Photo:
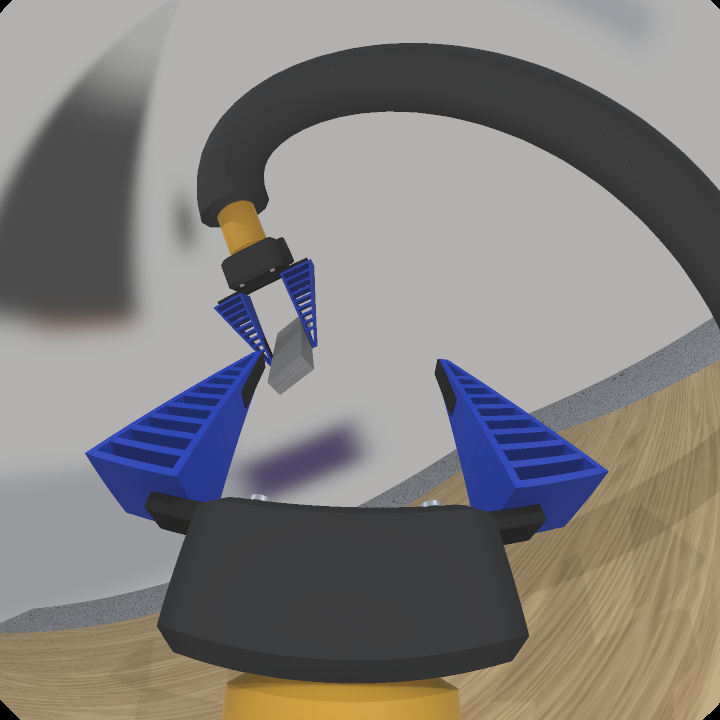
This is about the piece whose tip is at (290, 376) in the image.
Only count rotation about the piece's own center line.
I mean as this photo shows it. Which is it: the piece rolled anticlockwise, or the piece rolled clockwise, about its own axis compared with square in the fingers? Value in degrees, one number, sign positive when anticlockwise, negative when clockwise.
14
